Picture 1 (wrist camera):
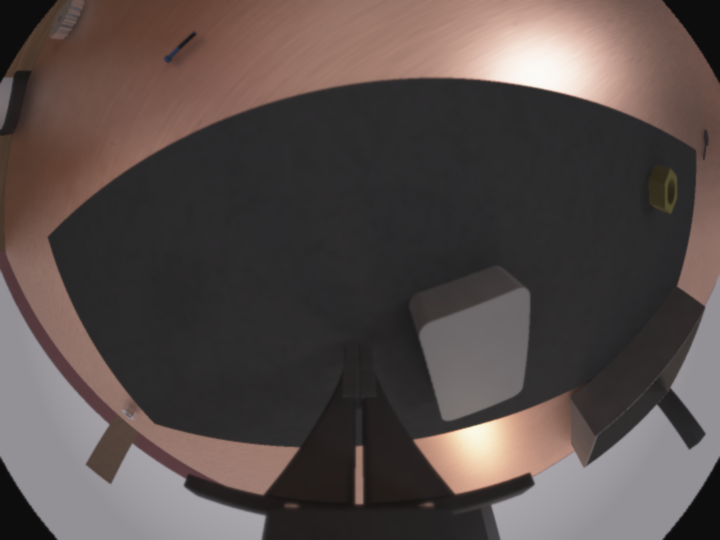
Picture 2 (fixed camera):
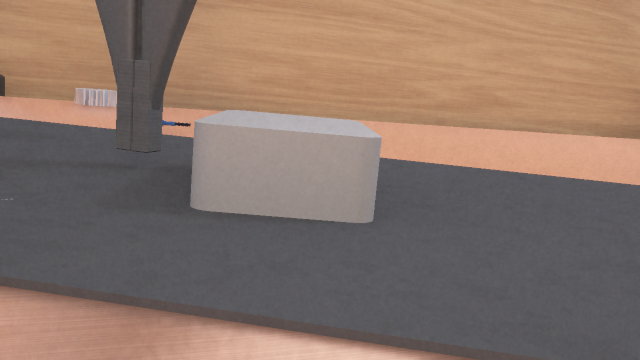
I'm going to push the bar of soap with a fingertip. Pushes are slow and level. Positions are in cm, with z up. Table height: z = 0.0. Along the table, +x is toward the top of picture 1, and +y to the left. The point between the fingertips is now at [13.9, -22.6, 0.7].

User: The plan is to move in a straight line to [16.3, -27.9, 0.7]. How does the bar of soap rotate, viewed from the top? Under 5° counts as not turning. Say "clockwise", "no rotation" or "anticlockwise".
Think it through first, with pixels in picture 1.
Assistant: The push goes from [358, 350] to [463, 309].
In picture 1, it goes mostly right.
The center of mass is at [474, 353]. Projected to the push's height, it's at [471, 347].
The push's line passes above the center of mass.
Pushing right, above the center of mass, turns it clockwise.
Answer: clockwise
